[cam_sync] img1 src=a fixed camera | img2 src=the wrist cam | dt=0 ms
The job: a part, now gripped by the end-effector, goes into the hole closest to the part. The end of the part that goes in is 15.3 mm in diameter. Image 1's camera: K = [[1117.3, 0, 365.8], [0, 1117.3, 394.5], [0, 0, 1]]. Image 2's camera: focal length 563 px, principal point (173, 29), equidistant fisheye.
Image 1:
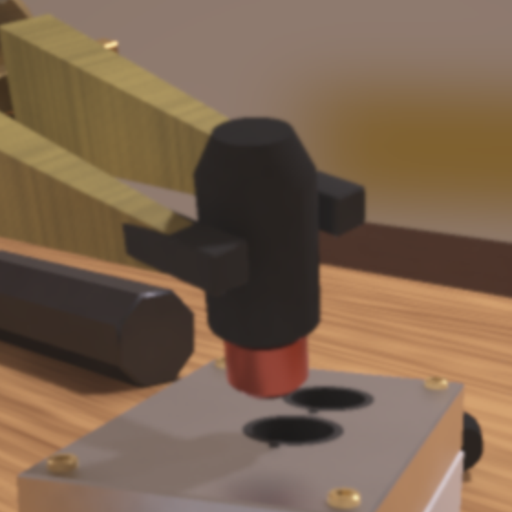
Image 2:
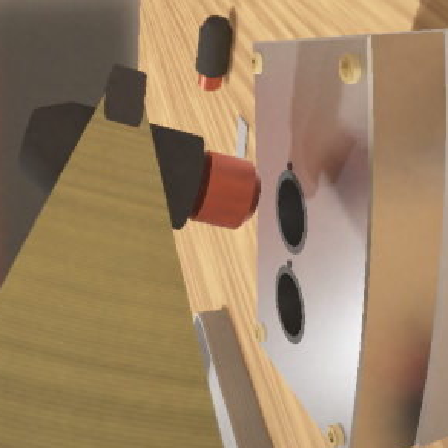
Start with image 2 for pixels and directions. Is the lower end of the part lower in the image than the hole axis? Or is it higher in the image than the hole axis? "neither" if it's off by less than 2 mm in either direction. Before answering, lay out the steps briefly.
Tip at (251, 197), hole at (290, 212)
Gap along the axis ≈ 10.2 mm
Pushed straight in, it lands at (295, 191)
Its miss has a component of 19.7 px up in the image
Scale that way ≈ 4.44 px/mm
Offset = 19.7 / 4.44 = 4.4 mm
So: higher
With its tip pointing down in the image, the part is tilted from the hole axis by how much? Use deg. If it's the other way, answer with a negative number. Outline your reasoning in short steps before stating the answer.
Tip at (251, 197)
30 mm back along its center line: (114, 164)
If it were straight, that would be at (109, 209)
The difference has a component of 44.3 px up in the image
At about 4.84 px/mm, that's 44.3 / 4.84 = 9.2 mm
Its back end leans asin(9.2 / 30) = 18° that way, so its tip points down in the image
So: 18
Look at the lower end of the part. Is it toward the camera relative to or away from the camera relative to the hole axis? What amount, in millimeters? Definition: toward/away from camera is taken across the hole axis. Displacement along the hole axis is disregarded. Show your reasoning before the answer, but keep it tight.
Image 2: tip at (251, 197), hole at (290, 212)
Image 1: tip at (268, 383), hole at (293, 429)
Let g be the gap along the axis, d the offset away from image 2's camera, and s the offset downward in image 2
s ≈ -4.5 mm
In image 2 it looks 7.9 mm out along the axis: 0.94 g + 0.35 d + 0.01 s = 7.9
In image 1 it looks -4.7 mm across the axis (right is positive): 1.0 d + 0.02 s = -4.7
Solving: g = 10.2 mm, d = -4.6 mm
So: 4.6 mm toward
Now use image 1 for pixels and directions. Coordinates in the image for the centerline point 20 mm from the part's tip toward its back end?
(262, 288)
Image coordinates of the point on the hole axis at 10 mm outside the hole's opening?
(293, 379)
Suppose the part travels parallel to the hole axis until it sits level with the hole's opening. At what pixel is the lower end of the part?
(267, 436)
